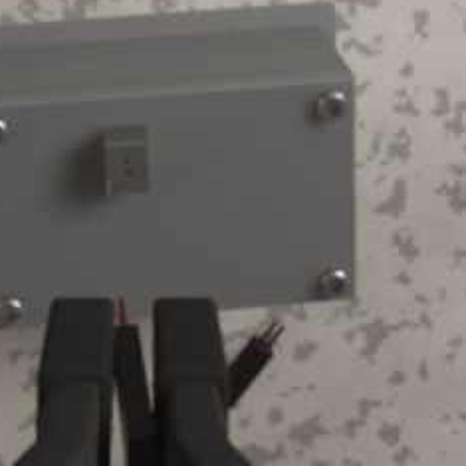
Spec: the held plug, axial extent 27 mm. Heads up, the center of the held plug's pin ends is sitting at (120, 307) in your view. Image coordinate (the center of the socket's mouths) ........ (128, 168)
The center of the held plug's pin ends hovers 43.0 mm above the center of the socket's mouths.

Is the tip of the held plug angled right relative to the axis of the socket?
no
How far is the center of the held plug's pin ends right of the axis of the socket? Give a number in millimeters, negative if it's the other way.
-3
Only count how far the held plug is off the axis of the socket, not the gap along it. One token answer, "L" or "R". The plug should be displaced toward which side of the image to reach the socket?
R
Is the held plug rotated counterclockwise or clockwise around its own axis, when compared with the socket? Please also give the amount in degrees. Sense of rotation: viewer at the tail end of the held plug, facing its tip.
Hard to tell from this view: somewhere between 29° clockwise and 2° counterclockwise. A closer look or another angle would help.
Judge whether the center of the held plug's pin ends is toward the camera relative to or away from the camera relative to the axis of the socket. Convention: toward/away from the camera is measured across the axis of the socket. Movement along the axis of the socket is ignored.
toward
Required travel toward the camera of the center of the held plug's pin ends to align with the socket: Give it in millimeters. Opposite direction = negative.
-2
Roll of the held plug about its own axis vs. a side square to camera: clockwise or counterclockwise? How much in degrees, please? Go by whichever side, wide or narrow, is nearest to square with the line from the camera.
Can't tell exactly from this view: probably between 32° clockwise and 2° clockwise. I'd look again from closer, or from another side.
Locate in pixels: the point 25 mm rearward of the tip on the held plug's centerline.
(139, 448)
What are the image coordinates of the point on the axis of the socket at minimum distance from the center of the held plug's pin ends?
(138, 319)
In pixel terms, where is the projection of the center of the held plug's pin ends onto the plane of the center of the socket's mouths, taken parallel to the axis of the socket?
(114, 159)
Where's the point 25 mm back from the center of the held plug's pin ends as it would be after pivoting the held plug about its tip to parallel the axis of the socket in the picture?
(126, 449)
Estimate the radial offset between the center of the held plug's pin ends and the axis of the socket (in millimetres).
3 mm
